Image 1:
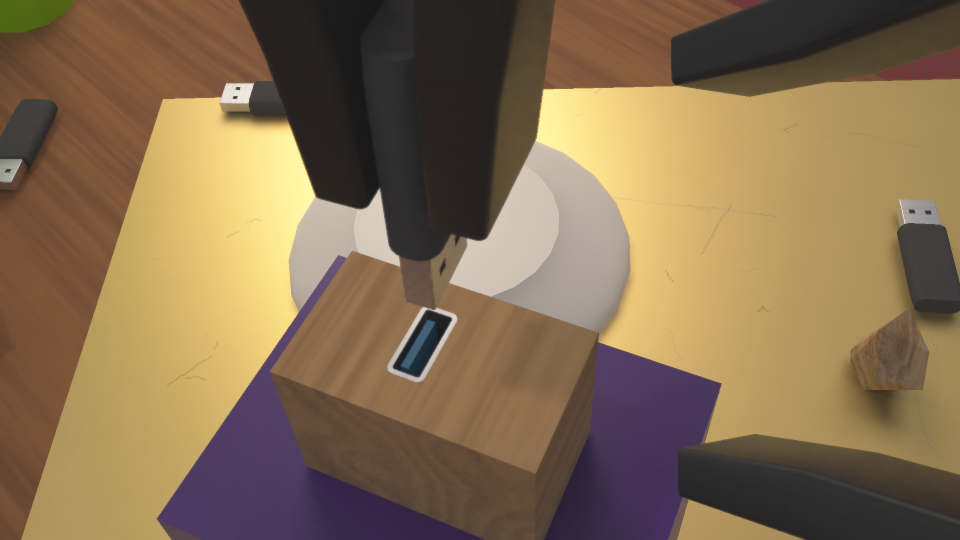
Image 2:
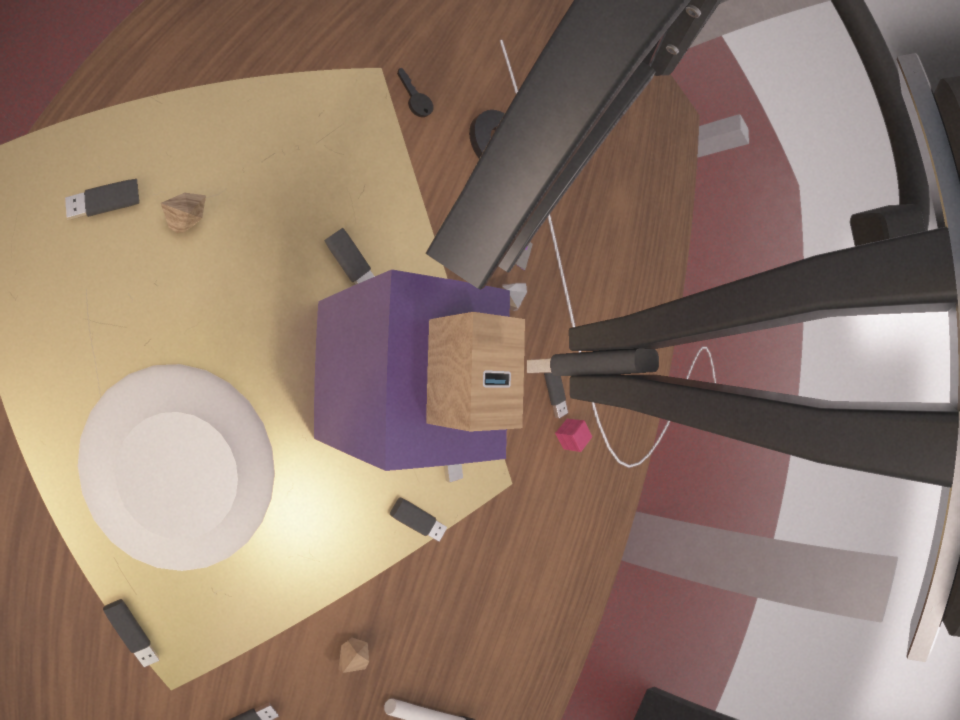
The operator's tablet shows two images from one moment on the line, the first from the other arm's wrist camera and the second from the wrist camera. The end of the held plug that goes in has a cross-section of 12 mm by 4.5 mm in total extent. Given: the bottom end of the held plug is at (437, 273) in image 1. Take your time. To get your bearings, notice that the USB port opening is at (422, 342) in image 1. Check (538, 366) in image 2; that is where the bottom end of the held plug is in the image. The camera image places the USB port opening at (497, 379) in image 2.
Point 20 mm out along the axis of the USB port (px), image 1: (410, 262)
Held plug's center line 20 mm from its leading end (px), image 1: (427, 174)
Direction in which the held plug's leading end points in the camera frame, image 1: [0.02, 0.60, 0.80]
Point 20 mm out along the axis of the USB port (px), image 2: (533, 379)
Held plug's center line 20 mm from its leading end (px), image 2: (583, 364)
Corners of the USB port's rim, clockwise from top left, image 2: (484, 372), (509, 373), (509, 385), (484, 385)
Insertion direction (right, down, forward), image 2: [-0.61, 0.01, 0.79]
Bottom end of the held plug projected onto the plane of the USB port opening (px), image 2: (499, 366)
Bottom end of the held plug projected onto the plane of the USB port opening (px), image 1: (447, 358)

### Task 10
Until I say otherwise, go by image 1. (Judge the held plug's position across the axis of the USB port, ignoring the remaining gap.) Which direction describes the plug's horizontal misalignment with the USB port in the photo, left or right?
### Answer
Right

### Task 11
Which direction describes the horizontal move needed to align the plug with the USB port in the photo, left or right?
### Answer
Left

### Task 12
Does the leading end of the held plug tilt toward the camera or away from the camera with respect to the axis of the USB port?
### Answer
Away

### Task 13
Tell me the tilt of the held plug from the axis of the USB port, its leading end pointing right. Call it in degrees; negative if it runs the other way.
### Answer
-1

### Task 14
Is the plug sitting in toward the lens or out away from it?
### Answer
in

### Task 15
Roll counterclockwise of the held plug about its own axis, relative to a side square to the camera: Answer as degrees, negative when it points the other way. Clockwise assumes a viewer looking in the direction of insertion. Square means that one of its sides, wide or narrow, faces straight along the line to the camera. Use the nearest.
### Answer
-27

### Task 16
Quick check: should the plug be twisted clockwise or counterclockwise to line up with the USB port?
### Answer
clockwise

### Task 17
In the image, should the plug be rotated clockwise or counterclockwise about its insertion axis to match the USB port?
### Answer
clockwise
